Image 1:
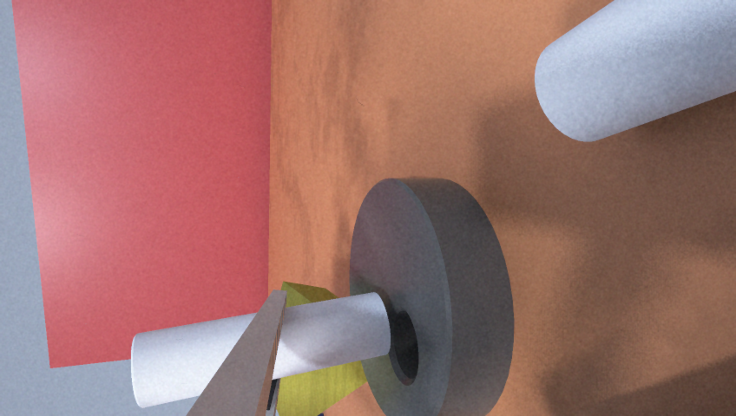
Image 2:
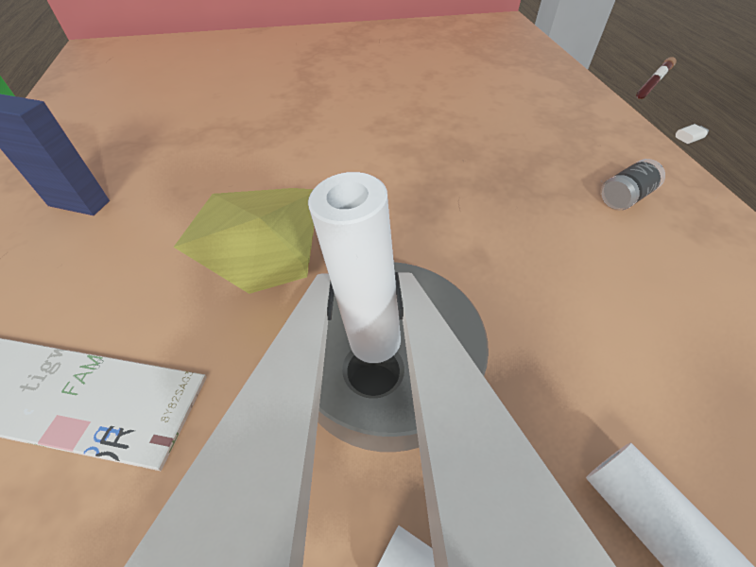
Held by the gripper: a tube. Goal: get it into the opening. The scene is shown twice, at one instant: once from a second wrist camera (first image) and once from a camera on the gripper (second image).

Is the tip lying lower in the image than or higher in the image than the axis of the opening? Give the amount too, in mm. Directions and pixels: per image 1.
higher, 8.5 mm

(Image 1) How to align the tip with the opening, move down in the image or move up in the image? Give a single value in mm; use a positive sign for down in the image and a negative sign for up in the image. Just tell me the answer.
8.5

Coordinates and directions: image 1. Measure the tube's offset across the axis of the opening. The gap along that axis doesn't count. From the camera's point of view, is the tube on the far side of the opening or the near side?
The far side

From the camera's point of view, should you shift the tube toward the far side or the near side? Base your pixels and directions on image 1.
The near side

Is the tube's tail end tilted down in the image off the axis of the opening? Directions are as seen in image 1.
yes

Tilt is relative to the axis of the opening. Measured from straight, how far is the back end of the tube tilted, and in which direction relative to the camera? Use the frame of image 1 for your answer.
3°, away from the camera

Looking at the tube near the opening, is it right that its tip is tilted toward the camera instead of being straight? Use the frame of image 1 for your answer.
Yes
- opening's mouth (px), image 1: (401, 344)
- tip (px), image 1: (379, 323)
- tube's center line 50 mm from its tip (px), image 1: (242, 349)
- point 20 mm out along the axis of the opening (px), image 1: (347, 351)
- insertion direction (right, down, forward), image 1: [0.94, -0.02, 0.33]
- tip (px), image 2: (375, 339)
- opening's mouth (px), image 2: (373, 368)
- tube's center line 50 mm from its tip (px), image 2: (361, 268)
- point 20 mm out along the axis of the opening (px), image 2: (373, 345)
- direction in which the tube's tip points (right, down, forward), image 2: [0.09, 0.62, 0.78]
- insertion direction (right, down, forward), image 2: [0.00, 0.63, 0.78]
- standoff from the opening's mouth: 4.1 mm
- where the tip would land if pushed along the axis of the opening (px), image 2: (375, 344)
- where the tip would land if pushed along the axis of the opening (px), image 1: (389, 321)

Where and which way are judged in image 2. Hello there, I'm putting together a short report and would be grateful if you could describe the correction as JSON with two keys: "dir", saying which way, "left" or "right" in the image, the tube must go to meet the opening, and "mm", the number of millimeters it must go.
{"dir": "left", "mm": 0.9}

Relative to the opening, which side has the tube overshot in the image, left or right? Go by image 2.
Right
